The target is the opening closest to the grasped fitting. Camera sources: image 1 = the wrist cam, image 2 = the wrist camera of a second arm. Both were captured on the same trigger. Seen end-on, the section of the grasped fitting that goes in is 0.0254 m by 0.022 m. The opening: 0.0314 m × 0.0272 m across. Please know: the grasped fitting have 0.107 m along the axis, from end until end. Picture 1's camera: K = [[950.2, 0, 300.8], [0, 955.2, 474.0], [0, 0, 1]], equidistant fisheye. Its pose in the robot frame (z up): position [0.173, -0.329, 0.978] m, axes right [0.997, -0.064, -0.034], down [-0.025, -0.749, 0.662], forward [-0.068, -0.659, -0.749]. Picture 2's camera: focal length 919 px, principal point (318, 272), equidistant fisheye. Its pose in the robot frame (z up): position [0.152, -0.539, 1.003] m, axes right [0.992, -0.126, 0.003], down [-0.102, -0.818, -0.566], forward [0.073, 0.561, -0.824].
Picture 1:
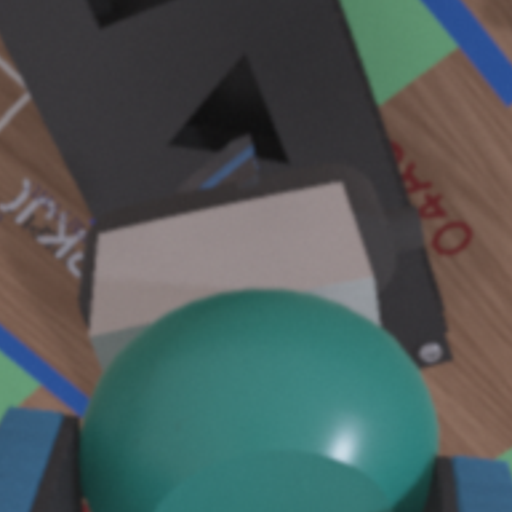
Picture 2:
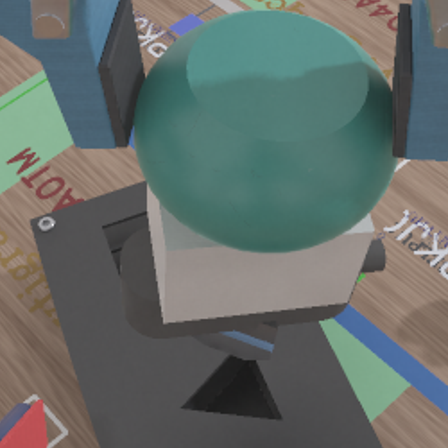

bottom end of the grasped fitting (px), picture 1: (222, 168)
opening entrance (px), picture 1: (233, 121)
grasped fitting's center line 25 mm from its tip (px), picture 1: (229, 225)
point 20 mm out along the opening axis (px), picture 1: (225, 152)
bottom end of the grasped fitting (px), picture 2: (229, 342)
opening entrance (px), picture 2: (236, 387)
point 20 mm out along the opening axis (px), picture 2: (230, 355)
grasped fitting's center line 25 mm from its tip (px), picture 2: (237, 297)
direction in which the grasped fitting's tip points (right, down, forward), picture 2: [-0.16, 0.52, 0.84]
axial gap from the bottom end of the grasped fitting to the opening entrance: 28.6 mm
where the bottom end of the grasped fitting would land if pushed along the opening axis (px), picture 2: (237, 389)
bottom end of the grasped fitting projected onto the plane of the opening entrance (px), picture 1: (235, 123)
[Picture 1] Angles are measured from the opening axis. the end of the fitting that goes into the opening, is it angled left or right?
left
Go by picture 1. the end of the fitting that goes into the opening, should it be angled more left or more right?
right
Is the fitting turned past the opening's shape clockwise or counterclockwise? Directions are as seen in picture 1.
clockwise
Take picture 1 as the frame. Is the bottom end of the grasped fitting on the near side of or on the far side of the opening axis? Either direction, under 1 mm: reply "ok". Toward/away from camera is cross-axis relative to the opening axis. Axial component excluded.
ok
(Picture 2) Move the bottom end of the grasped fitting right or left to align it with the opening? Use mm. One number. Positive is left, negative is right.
0.3
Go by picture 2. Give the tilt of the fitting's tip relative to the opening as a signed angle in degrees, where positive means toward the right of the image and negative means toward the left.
-8°
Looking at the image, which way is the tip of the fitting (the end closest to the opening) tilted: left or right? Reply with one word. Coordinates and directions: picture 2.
left
